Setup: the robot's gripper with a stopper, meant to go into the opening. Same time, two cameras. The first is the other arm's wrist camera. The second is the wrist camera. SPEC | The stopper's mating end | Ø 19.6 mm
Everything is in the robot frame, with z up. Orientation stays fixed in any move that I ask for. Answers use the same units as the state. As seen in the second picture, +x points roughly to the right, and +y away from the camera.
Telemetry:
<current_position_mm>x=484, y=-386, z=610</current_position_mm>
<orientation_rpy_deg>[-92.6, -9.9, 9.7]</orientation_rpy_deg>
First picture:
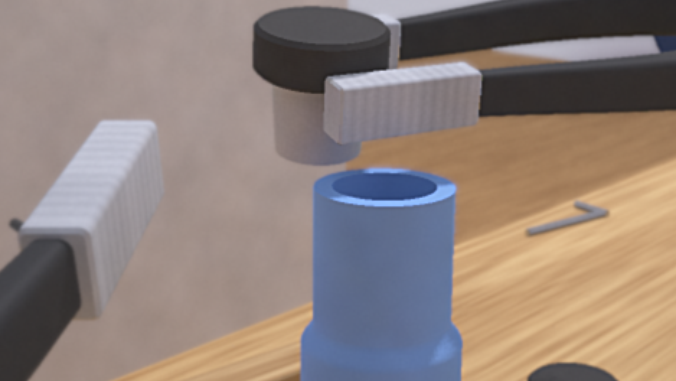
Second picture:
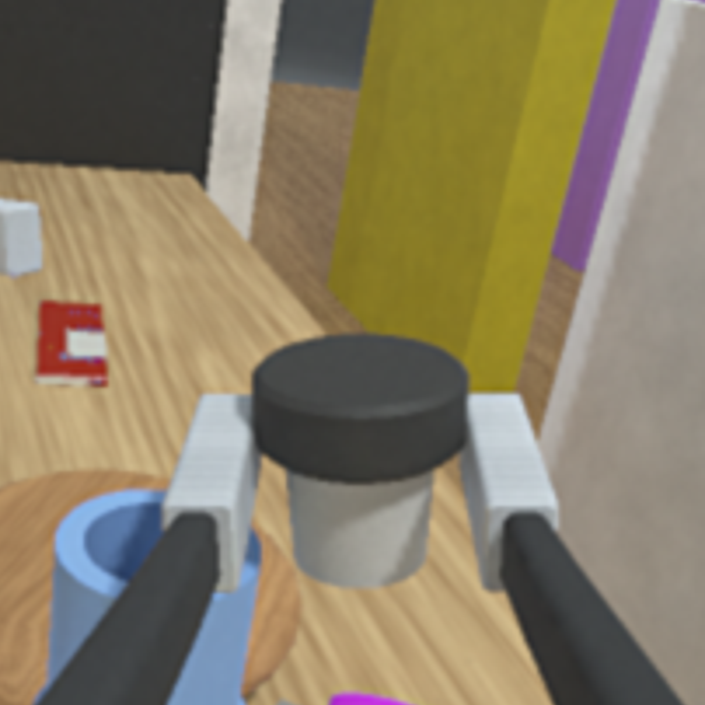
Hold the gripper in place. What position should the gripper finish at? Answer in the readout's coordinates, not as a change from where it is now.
x=484, y=-386, z=610

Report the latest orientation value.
[-92.6, -9.9, 9.7]
